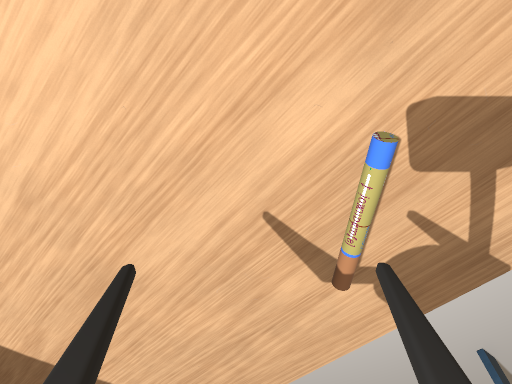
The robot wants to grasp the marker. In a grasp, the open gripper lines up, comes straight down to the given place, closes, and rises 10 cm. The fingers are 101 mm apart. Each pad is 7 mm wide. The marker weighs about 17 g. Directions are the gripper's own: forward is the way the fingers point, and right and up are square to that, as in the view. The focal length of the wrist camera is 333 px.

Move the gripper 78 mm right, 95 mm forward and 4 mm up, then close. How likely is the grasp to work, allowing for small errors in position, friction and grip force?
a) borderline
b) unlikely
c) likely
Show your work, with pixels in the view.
Open fingertips: (297, 150) and (454, 149)
Their height above the table: 8 mm
Way in: clear.
The fingers overlap it by 8 mm from their tips.
Width at the pads: 15 mm
Once gripped, the pads press on it about 5° from head-on.
Weight: about 17 g
Center of mass: (359, 222), 61 mm horizontally from the middle of where it's gripped
The pads can hold that.
Answer: c

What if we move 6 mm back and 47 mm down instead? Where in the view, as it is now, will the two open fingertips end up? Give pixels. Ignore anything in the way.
(153, 344) and (361, 342)

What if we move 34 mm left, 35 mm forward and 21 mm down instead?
(98, 246) and (285, 245)

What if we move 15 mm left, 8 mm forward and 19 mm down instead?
(117, 284) and (332, 283)

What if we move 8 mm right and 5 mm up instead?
(152, 260) and (398, 258)
